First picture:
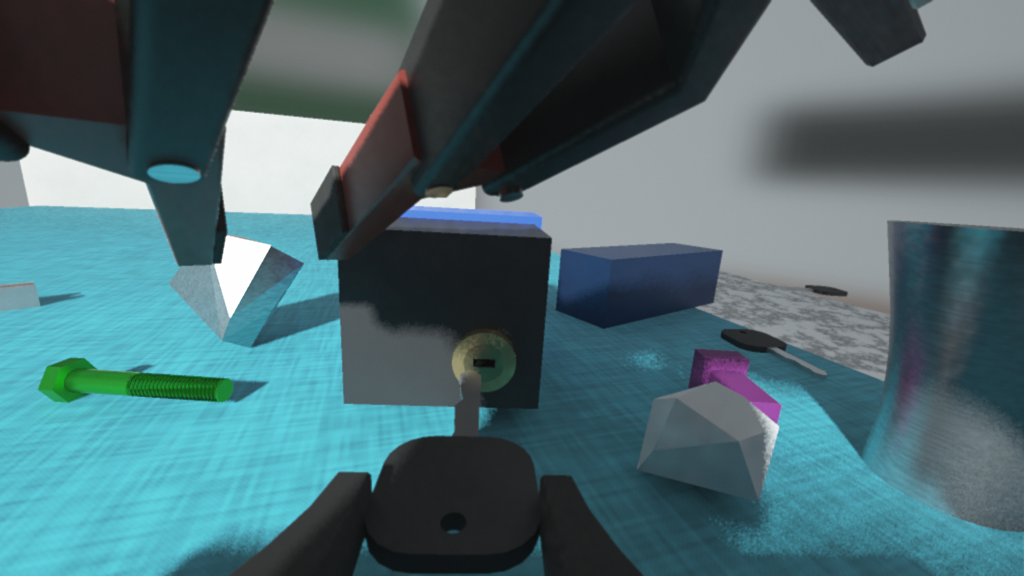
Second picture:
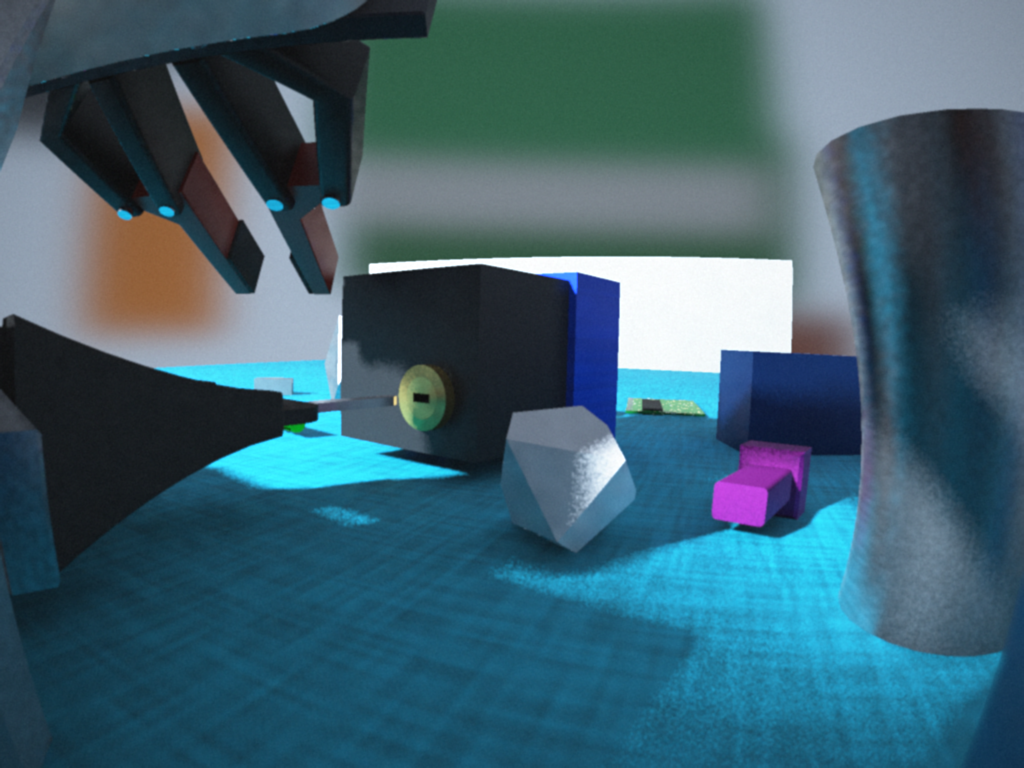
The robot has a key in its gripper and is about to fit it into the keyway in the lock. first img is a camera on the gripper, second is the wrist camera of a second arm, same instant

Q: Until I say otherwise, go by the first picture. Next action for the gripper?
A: Shift the key 3.9 mm to the right. Then guide it straight in.
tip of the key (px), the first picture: (469, 374)
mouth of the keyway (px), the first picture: (484, 363)
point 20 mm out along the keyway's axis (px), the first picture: (483, 396)
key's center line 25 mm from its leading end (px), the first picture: (464, 424)
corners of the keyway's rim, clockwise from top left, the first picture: (473, 358), (495, 359), (494, 367), (472, 367)
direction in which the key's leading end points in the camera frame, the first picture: [-0.05, -0.24, 0.97]
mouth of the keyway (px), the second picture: (421, 398)
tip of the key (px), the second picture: (394, 399)
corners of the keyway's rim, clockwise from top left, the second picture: (413, 392), (429, 394), (429, 403), (413, 401)
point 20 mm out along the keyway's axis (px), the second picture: (368, 402)
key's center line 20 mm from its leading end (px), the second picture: (338, 404)
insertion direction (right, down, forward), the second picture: [0.59, -0.04, 0.81]
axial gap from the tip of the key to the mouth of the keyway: 7.1 mm
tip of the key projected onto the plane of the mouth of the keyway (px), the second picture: (411, 398)
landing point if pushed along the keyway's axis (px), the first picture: (471, 363)
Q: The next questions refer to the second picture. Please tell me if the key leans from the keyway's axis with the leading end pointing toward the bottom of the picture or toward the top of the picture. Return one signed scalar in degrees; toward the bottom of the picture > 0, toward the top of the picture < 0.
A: 0.0
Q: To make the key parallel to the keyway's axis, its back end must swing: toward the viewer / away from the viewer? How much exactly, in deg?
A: 0.0°
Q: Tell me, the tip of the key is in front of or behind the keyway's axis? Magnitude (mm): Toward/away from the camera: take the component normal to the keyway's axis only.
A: 3.9 mm behind
